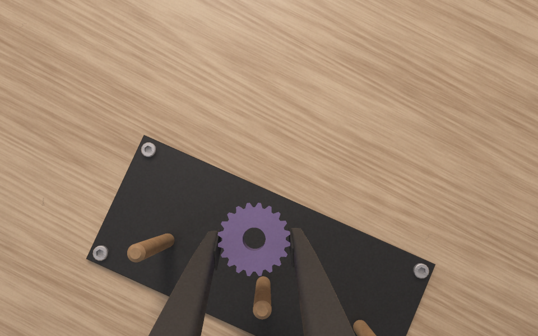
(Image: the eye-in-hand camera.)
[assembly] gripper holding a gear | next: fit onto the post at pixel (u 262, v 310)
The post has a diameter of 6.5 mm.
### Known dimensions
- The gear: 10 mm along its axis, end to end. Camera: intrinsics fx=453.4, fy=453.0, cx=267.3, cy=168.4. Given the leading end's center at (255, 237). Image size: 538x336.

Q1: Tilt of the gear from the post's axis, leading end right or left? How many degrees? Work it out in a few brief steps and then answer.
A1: Leading end at (255, 237)
10 mm back along its center line: (254, 239)
If it were straight, that would be at (254, 240)
The difference has a component of 0.2 px left
At about 3.1 px/mm, that's 0.2 / 3.1 = 0.1 mm
Its tail end leans asin(0.1 / 10) = 1° that way, so its leading end points right
Final answer: Right, 1 degree

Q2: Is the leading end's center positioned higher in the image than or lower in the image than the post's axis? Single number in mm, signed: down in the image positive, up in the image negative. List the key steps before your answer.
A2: Leading end at (255, 237), post at (262, 310)
Gap along the axis ≈ 0.7 mm
Pushed straight on, it lands at (255, 237)
Its miss has a component of 73.1 px up in the image
Scale that way ≈ 2.94 px/mm
Offset = 73.1 / 2.94 = 24.9 mm
Final answer: -24.9

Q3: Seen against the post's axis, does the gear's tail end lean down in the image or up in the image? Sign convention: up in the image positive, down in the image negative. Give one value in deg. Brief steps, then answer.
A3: Leading end at (255, 237)
10 mm back along its center line: (254, 239)
If it were straight, that would be at (254, 240)
The difference has a component of 1.3 px up in the image
At about 3.12 px/mm, that's 1.3 / 3.12 = 0.4 mm
Its tail end leans asin(0.4 / 10) = 2° that way, so its leading end points down in the image
Final answer: 2

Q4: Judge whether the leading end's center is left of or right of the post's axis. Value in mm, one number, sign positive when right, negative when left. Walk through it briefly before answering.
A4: Leading end at (255, 237), post at (262, 310)
Gap along the axis ≈ 0.7 mm
Pushed straight on, it lands at (255, 237)
Its miss has a component of 7.2 px left
Scale that way ≈ 2.9 px/mm
Offset = 7.2 / 2.9 = 2.5 mm
Final answer: -2.5
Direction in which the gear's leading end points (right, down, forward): [0.00, 0.11, 0.99]
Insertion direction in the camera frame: [0.00, 0.07, 1.00]
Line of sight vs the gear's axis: 3 degrees
